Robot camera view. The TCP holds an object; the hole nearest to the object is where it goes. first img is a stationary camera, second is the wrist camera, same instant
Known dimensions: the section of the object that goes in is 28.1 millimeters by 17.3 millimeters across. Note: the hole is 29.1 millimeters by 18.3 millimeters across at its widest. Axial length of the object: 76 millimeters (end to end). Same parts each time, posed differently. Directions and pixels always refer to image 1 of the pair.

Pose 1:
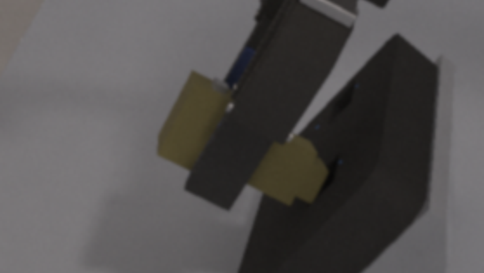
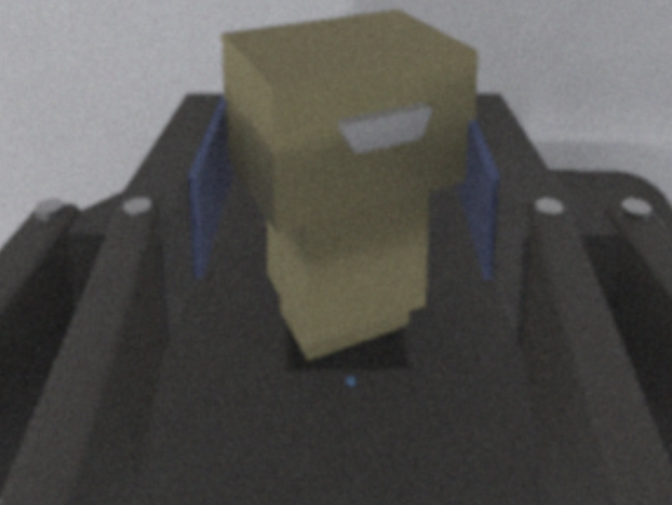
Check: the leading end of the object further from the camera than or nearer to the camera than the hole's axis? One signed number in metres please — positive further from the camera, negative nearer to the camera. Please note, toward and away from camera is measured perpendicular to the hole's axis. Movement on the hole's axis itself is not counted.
+0.0005
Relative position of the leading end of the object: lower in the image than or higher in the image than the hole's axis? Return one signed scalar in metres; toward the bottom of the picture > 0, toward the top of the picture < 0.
+0.0024
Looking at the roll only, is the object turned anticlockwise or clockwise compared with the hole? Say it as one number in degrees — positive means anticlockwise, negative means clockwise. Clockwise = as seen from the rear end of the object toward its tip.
+21
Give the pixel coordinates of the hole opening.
x=323, y=179

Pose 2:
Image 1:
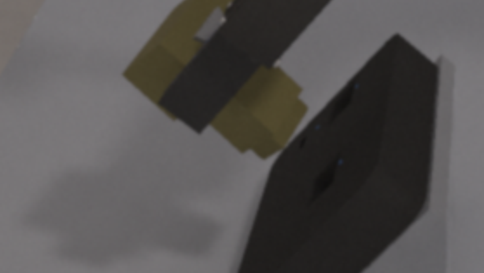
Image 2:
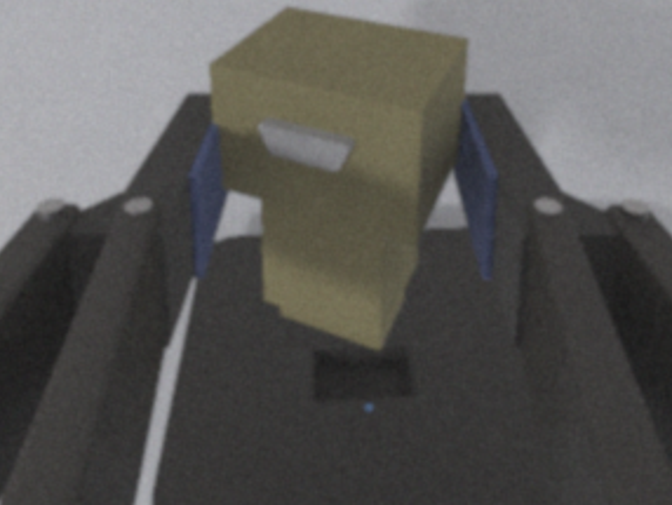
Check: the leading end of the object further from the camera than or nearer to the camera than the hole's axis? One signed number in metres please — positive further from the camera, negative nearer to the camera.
-0.0107
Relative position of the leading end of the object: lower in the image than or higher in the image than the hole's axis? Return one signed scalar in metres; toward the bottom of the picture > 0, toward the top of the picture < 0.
-0.0060
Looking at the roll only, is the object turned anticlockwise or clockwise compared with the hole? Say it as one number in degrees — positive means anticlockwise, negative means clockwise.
-27
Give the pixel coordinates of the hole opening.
x=323, y=179

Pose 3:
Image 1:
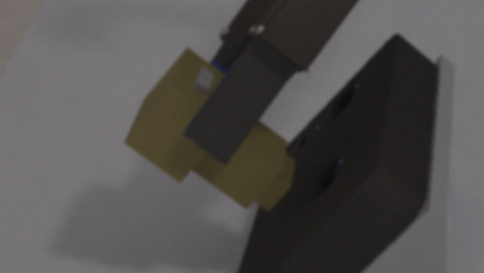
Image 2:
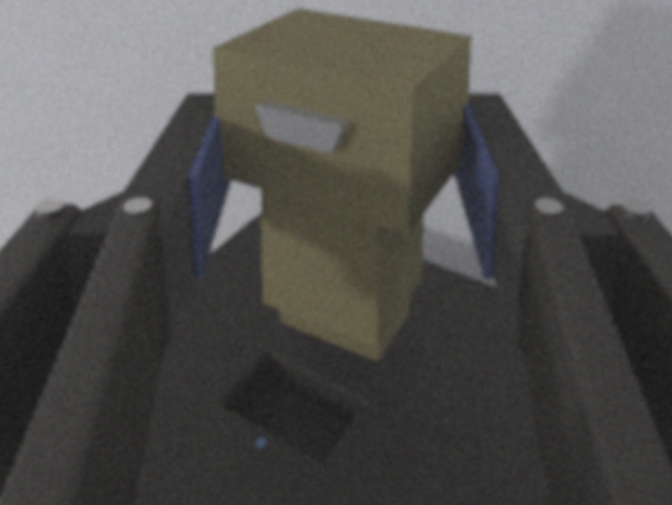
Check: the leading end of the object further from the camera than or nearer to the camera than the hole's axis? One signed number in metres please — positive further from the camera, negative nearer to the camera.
+0.0112
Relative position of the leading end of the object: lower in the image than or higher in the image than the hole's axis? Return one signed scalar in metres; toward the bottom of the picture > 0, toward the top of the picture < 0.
+0.0145
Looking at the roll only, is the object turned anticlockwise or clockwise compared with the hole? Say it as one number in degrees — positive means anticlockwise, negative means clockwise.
+2
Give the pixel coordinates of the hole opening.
x=323, y=179

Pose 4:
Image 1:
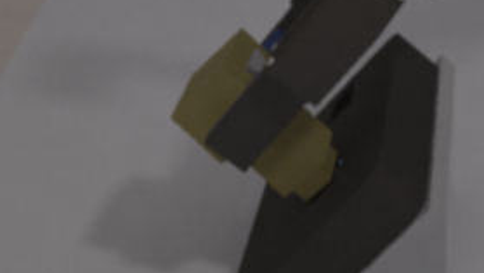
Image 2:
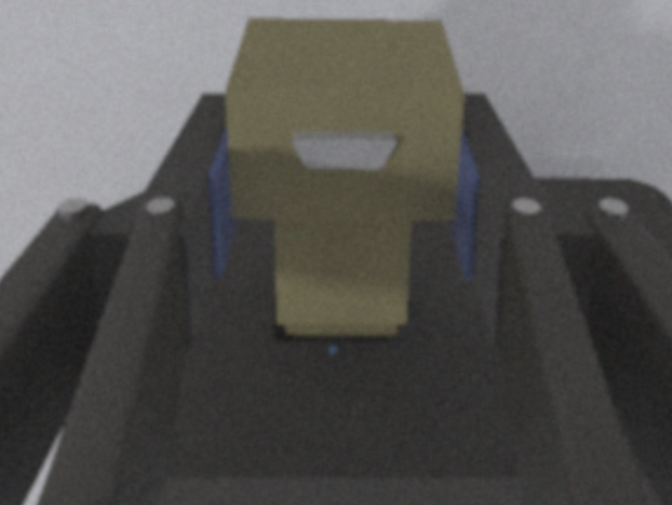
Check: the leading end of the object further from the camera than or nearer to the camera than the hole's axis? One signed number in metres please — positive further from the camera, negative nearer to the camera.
+0.0019
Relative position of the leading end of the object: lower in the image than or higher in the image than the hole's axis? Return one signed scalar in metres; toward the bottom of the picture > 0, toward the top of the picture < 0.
-0.0008
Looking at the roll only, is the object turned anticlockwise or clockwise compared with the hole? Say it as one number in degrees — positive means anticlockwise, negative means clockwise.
0
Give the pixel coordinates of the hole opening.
x=323, y=179

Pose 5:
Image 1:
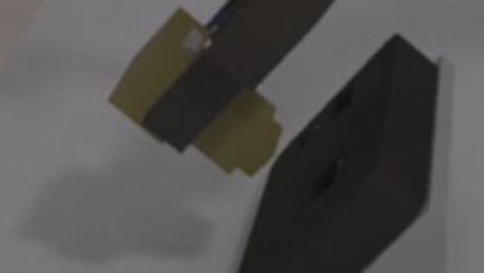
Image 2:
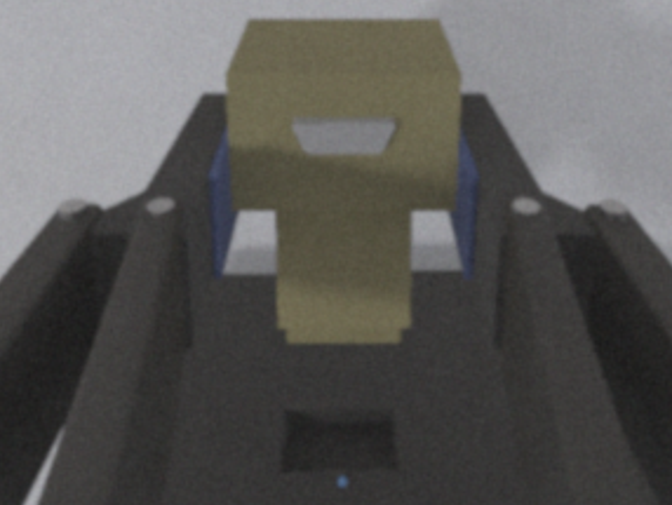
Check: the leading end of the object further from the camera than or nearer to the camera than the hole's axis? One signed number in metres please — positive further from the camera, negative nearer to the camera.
+0.0042
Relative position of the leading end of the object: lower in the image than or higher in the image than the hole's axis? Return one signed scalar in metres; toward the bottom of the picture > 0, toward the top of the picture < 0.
+0.0064
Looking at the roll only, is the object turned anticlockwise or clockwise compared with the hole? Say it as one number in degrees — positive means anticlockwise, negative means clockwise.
-2
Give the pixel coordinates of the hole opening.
x=323, y=179
